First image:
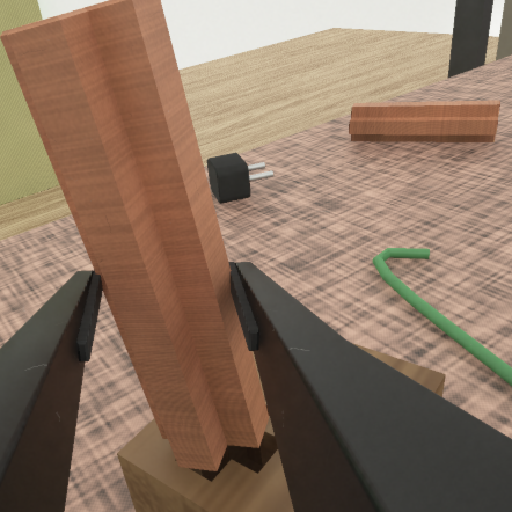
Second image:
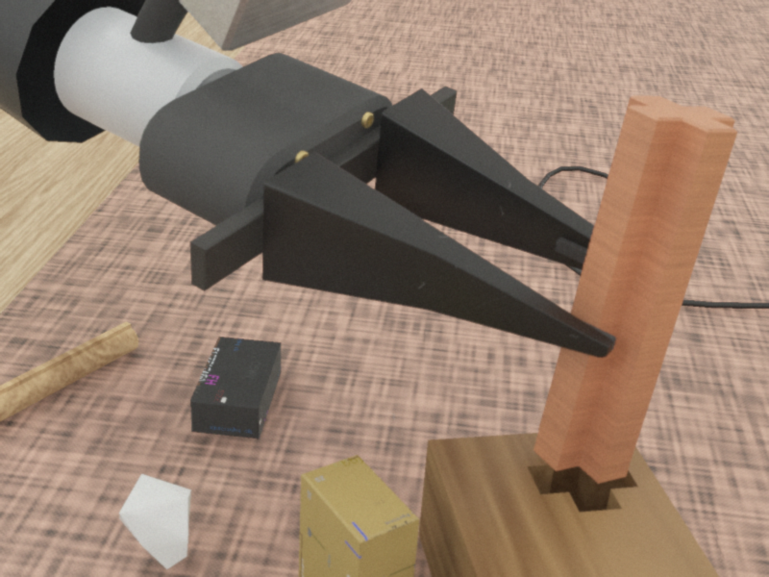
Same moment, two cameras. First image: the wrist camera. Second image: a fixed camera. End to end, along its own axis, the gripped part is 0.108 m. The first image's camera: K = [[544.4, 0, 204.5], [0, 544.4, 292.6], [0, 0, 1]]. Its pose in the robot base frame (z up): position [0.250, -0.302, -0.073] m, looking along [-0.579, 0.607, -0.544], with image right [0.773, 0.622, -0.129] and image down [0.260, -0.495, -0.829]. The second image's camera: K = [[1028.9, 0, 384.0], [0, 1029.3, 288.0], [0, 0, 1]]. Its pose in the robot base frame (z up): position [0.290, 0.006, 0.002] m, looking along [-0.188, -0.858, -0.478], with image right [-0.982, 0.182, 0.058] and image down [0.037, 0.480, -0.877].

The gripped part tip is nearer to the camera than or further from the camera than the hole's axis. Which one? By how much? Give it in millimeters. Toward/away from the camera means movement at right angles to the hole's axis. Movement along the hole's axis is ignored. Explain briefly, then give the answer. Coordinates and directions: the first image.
The first image: tip at [215, 429], hole at [226, 433]
The second image: tip at [580, 454], hole at [582, 476]
Let g be the gap along the axis, d the offset away from the first image's camera, and s the offset to the right in the first image
s ≈ -2.9 mm
In the first image it looks 1.5 mm out along the axis: 0.67 g + 0.74 d + 0.01 s = 1.5
In the second image it looks 6.4 mm out along the axis: 0.8 g - 0.2 d - 0.57 s = 6.4
Solving: g = 5.3 mm, d = -2.7 mm
Final answer: nearer, 2.7 mm
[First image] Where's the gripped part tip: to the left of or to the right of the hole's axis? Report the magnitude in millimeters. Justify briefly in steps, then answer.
Tip at [215, 429], hole at [226, 433]
Gap along the axis ≈ 5.3 mm
Pushed straight in, it lands at [217, 442]
Its miss has a component of 10.0 px to the left
Scale that way ≈ 3.48 px/mm
Offset = 10.0 / 3.48 = 2.9 mm
Final answer: left, 2.9 mm
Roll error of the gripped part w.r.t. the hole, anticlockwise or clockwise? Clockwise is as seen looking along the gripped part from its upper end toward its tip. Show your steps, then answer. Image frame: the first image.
Across its tip, its midline runs from [172, 426] to [262, 433]
Matched to the hole, that would run from [180, 415] to [255, 446]
So it's rolled about 19° anticlockwise
Final answer: anticlockwise
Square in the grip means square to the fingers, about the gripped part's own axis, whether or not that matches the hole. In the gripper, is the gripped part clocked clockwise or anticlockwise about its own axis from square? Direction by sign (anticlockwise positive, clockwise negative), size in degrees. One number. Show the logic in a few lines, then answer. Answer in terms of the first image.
Across its tip, its midline runs from [172, 426] to [262, 433]
Square in the fingers, that would run from [168, 441] to [263, 417]
So it's rolled about 25° clockwise
Final answer: -25
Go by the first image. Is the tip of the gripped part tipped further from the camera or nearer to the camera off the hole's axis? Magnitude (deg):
nearer, 3°
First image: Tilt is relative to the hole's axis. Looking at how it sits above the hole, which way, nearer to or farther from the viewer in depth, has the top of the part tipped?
Away from the viewer
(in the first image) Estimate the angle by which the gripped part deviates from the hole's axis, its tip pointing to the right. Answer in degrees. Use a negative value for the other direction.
7
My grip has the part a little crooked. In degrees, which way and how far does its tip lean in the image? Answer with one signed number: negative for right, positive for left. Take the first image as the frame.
-7°
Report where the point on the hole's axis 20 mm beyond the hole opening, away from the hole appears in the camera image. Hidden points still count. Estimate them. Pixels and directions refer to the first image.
[218, 382]
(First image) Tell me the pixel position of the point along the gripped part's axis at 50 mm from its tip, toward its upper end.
[165, 278]
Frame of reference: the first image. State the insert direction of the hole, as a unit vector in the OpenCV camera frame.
[0.13, 0.83, 0.54]
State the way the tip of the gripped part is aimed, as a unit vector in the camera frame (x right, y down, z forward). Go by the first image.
[0.25, 0.83, 0.49]
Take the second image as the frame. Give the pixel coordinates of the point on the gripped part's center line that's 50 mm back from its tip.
[624, 308]
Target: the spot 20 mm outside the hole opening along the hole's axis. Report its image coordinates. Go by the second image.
[592, 422]
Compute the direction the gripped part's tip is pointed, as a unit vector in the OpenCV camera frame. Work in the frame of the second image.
[-0.17, 0.89, 0.42]
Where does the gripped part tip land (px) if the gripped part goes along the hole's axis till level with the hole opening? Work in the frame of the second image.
[577, 468]
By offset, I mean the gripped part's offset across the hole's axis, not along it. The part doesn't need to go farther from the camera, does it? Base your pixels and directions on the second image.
No, it doesn't.
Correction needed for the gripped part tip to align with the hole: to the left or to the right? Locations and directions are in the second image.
right
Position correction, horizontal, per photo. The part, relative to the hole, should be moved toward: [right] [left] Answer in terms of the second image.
Right
